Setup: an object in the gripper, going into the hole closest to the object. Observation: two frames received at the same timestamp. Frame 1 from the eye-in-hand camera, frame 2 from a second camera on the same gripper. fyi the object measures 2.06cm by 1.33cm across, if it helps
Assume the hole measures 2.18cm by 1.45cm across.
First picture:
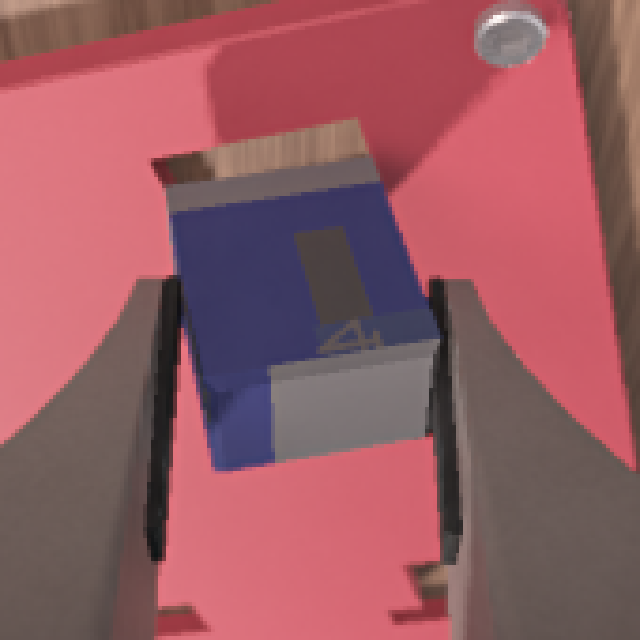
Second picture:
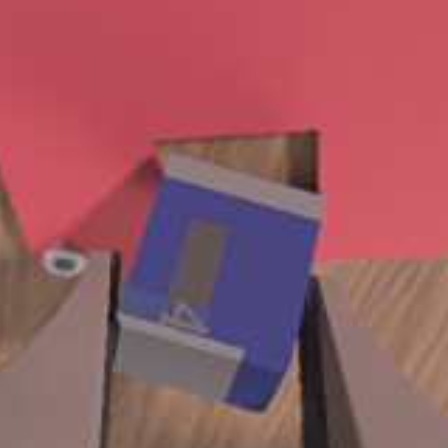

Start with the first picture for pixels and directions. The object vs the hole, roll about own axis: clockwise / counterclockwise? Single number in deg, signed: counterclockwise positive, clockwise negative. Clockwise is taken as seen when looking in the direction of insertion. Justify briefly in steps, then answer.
Across its leading end, its midline runs from (177, 229) to (358, 201)
Matched to the hole, that would run from (182, 246) to (355, 183)
So it's rolled about 15° clockwise
Answer: -15

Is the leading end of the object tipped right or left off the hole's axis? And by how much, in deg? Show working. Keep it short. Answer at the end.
Leading end at (268, 215)
20 mm back along its center line: (310, 361)
If it were straight, that would be at (264, 378)
The difference has a component of 45.1 px right
At about 10.94 px/mm, that's 45.1 / 10.94 = 4.1 mm
Its back end leans asin(4.1 / 20) = 12° that way, so its leading end points left
Answer: 12 deg left

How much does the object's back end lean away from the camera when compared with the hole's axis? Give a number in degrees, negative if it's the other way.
-6

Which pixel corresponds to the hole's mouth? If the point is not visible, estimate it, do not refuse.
(271, 187)

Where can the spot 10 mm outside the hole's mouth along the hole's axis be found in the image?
(269, 262)

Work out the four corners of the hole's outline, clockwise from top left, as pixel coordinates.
(147, 160), (357, 118), (389, 214), (194, 249)

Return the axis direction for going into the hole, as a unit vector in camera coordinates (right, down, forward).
[0.01, -0.79, 0.61]

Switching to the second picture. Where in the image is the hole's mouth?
(238, 174)

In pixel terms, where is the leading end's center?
(239, 200)

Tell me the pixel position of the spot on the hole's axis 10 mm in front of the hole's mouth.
(240, 230)

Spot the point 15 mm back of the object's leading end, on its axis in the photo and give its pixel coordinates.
(214, 292)

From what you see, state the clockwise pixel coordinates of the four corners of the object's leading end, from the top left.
(178, 153), (318, 194), (297, 244), (166, 205)

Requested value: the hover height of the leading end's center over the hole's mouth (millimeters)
4.2

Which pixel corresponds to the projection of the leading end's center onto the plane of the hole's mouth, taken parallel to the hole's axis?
(239, 177)

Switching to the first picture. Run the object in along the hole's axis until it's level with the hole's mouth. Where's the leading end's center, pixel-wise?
(269, 184)

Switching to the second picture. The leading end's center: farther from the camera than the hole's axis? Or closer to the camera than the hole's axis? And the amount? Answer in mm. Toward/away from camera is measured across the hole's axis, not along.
0.5 mm farther

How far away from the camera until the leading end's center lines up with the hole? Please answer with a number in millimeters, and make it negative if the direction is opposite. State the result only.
-0.5
